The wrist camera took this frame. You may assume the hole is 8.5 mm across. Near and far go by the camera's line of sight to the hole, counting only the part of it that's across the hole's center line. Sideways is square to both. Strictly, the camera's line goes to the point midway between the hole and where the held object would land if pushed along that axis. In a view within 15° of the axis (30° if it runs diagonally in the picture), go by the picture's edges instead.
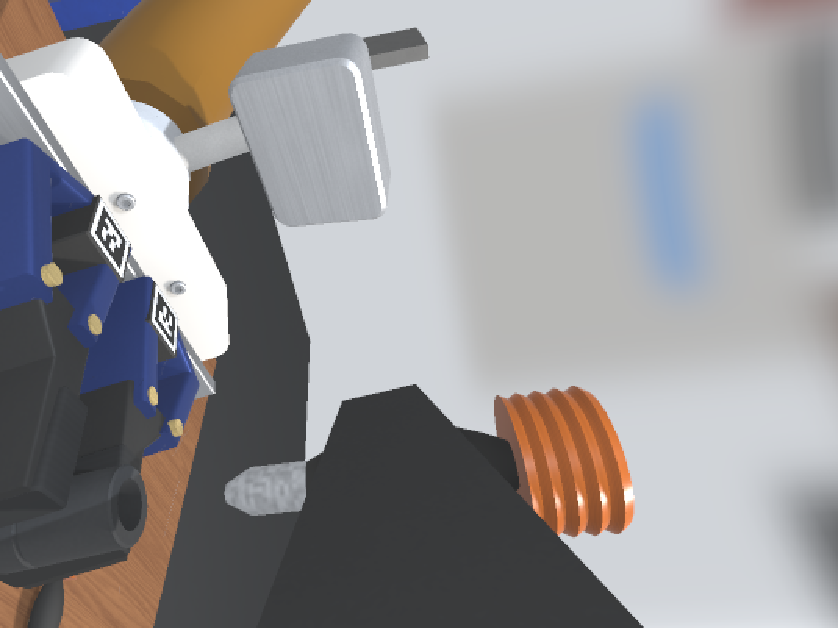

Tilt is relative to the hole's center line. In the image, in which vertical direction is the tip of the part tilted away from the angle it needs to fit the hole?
Up

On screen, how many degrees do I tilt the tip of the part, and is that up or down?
6°, down

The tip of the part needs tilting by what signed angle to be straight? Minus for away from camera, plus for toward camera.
+2°

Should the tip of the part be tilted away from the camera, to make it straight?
No

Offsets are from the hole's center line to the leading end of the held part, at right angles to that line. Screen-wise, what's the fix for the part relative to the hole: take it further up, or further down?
Take it further up on the screen.

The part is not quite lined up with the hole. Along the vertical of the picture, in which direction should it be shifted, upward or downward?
Upward

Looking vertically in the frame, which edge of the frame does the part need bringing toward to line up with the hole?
The top edge

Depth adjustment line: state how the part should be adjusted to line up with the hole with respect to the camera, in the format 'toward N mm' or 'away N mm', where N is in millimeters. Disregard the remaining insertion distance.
toward 6.7 mm
